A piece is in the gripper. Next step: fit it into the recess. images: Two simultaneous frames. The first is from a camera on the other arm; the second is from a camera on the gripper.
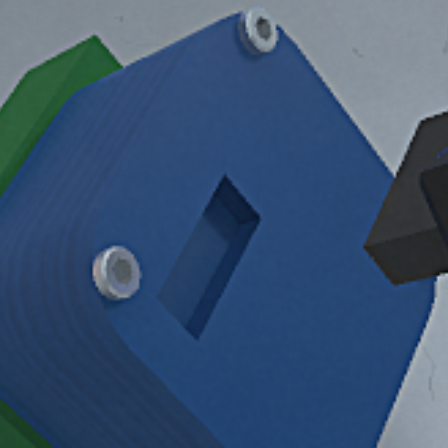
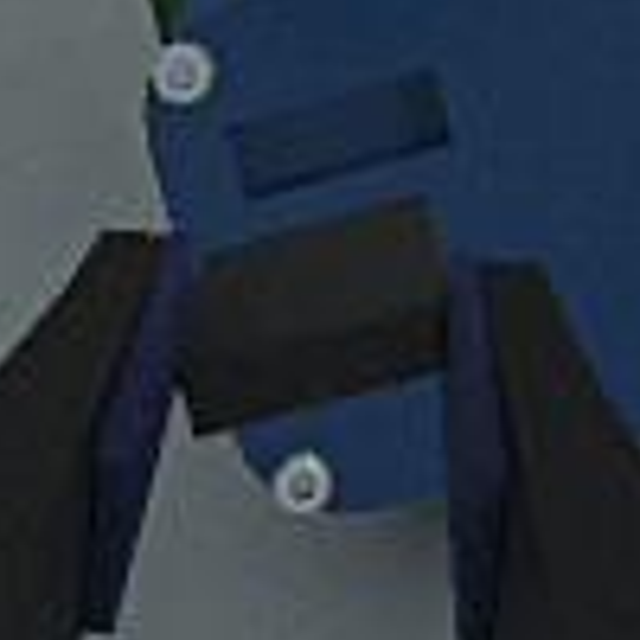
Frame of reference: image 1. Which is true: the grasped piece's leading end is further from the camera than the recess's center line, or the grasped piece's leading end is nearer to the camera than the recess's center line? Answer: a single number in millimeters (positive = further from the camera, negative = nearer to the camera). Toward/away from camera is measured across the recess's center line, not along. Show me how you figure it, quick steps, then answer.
Image 1: leading end at (402, 202), recess at (211, 256)
Image 2: leading end at (322, 252), recess at (339, 135)
Let g be the gap along the axis, d the offset away from image 1's camera, and s the offset downward in image 1
s ≈ 0.2 mm
In image 1 it looks 20.7 mm out along the axis: 0.73 g + 0.68 d = 20.7
In image 2 it looks -0.8 mm across the axis (right is positive): 0.96 d - 0.28 s = -0.8
Solving: g = 29.1 mm, d = -0.8 mm
Answer: -0.8
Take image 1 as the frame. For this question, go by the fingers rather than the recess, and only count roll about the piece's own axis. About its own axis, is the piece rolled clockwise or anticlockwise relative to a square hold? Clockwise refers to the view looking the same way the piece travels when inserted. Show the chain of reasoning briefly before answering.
Across its leading end, its midline runs from (390, 187) to (413, 217)
Square in the fingers, that would run from (394, 183) to (410, 221)
So it's rolled about 21° anticlockwise
Answer: Anticlockwise
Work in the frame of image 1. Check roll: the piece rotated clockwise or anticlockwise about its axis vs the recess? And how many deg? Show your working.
Across its leading end, its midline runs from (390, 187) to (413, 217)
Matched to the recess, that would run from (390, 187) to (413, 217)
So it's rolled about 0°
Answer: 0°
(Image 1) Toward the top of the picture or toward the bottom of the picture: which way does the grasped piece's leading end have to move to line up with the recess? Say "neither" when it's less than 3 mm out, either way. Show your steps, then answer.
Leading end at (402, 202), recess at (211, 256)
Gap along the axis ≈ 28.9 mm
Pushed straight in, it lands at (207, 258)
Its miss has a component of 1.2 px toward the bottom of the picture
Scale that way ≈ 8.13 px/mm
Offset = 1.2 / 8.13 = 0.1 mm
Answer: neither
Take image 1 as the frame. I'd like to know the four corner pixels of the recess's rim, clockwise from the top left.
(224, 173), (261, 218), (197, 341), (155, 297)
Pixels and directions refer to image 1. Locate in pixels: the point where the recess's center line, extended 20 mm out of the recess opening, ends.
(339, 219)
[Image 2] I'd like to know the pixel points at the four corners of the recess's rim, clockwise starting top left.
(224, 125), (432, 67), (454, 144), (246, 202)
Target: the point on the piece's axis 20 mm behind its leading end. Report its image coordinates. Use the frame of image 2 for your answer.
(314, 364)
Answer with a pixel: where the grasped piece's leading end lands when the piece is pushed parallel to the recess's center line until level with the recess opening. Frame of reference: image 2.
(331, 134)
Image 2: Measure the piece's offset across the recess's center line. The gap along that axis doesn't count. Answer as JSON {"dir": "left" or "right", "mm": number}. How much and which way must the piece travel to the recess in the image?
{"dir": "right", "mm": 0.8}
